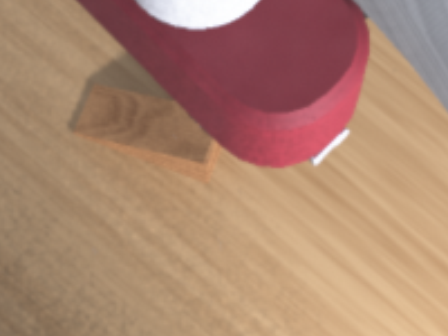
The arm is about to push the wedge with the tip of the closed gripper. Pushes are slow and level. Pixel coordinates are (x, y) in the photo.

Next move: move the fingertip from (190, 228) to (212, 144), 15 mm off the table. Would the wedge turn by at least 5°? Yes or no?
Yes
